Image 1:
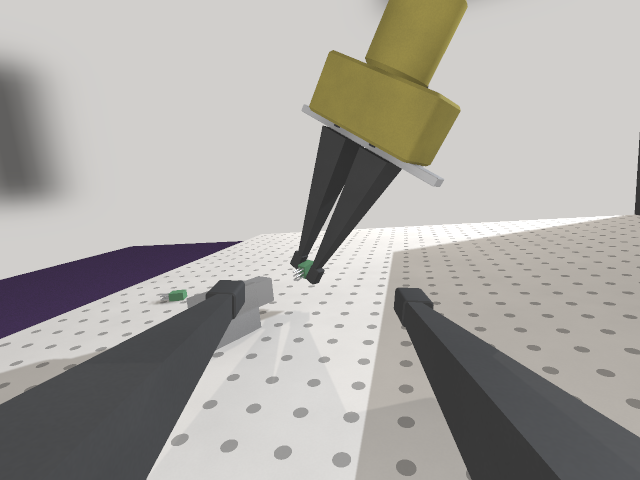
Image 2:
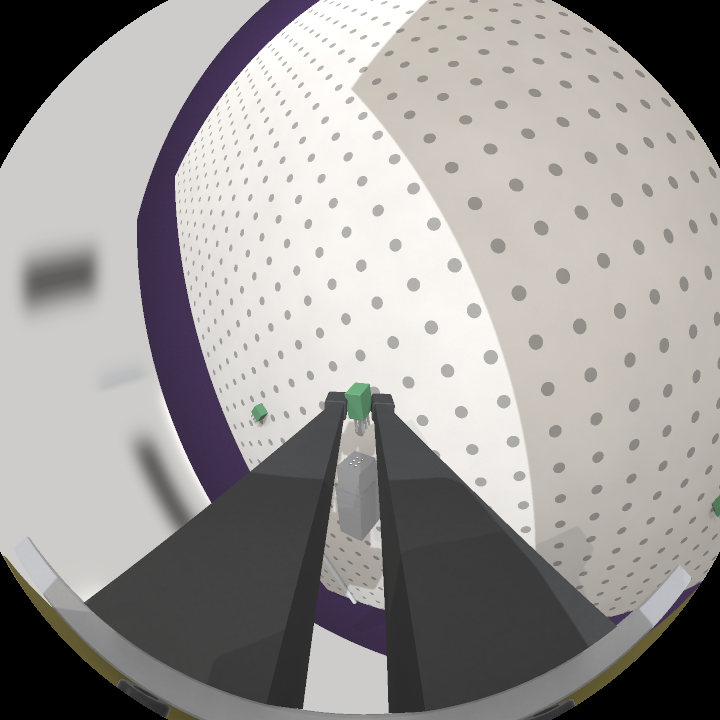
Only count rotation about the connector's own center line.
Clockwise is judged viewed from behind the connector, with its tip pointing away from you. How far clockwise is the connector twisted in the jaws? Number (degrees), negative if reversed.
+23
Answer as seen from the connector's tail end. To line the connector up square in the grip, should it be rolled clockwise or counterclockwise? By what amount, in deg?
counterclockwise, 23 degrees
